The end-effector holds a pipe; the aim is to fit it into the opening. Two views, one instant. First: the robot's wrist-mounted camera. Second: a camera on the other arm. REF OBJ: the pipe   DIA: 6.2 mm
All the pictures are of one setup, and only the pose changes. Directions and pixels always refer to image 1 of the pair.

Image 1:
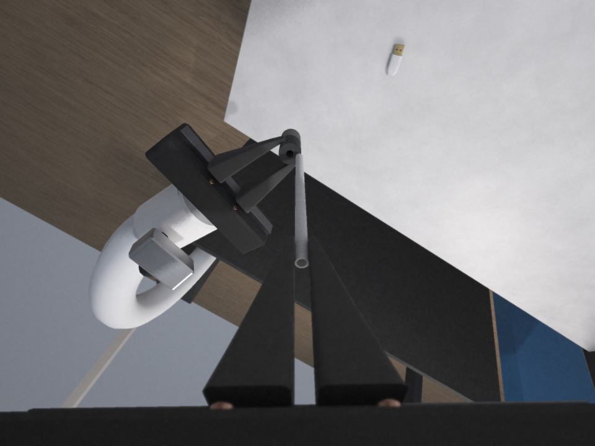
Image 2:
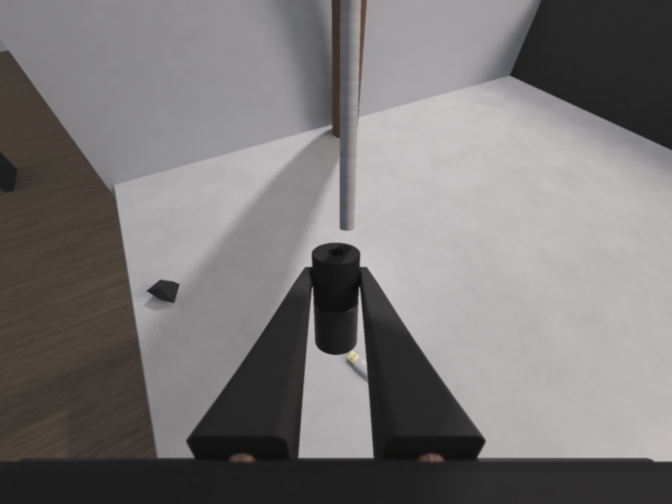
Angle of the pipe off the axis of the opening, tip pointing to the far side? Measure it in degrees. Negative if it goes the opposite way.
0
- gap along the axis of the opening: 8 mm

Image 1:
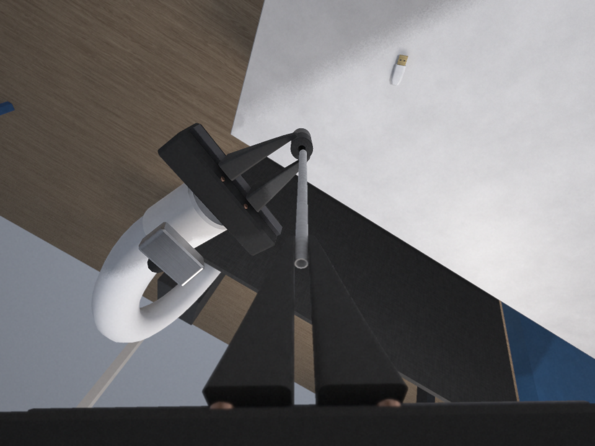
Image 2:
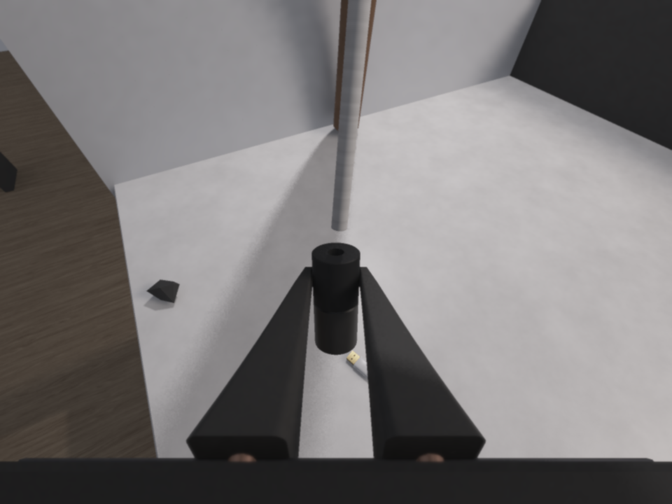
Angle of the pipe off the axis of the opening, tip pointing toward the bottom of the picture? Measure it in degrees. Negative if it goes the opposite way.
-6
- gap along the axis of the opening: 10 mm

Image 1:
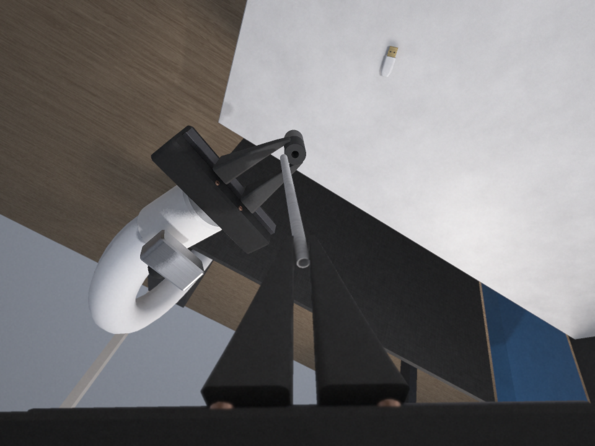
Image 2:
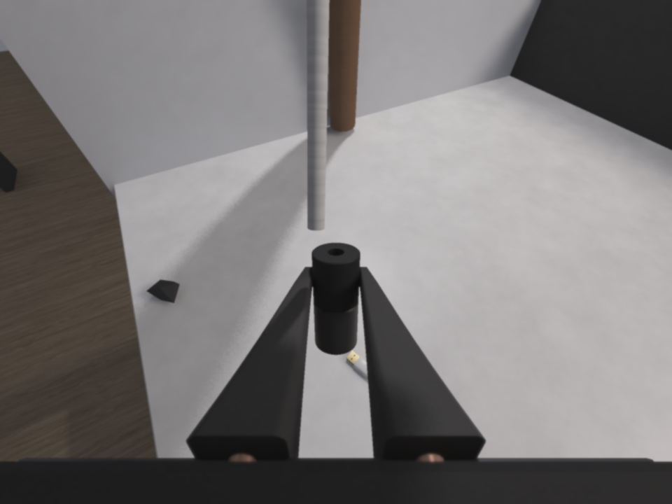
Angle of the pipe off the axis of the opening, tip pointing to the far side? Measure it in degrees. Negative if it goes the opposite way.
0
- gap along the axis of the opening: 13 mm
